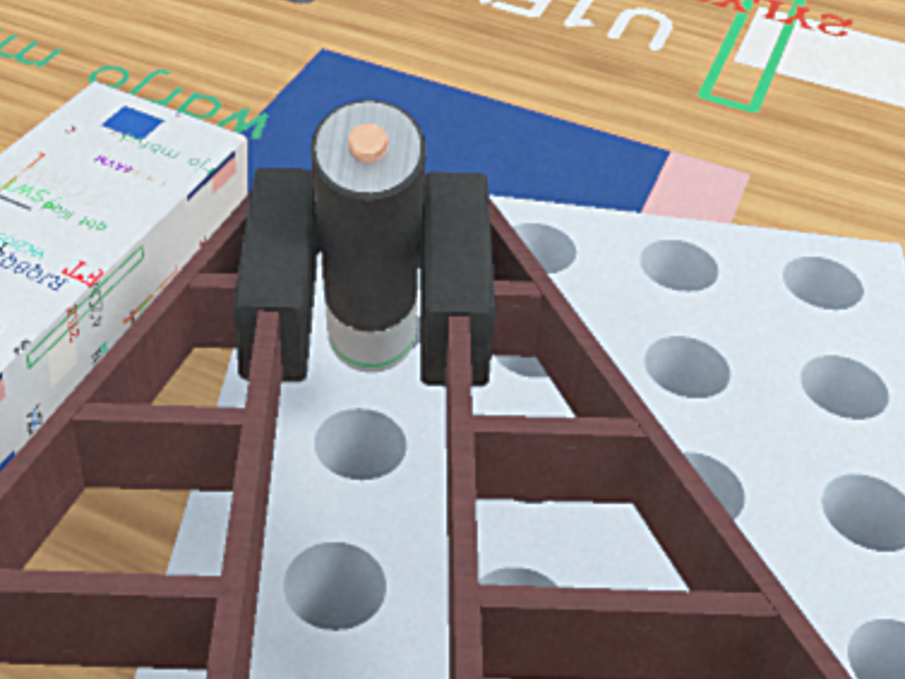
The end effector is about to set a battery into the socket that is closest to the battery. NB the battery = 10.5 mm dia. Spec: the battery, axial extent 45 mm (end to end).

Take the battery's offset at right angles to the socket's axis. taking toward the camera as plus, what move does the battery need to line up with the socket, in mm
+6 mm

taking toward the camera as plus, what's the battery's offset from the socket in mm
-6 mm

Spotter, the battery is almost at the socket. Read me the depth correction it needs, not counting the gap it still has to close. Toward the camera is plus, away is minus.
+6 mm

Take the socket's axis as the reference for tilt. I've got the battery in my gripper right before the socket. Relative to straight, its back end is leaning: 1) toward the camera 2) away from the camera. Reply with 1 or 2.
1

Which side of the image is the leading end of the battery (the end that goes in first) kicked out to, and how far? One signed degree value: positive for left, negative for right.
-2°
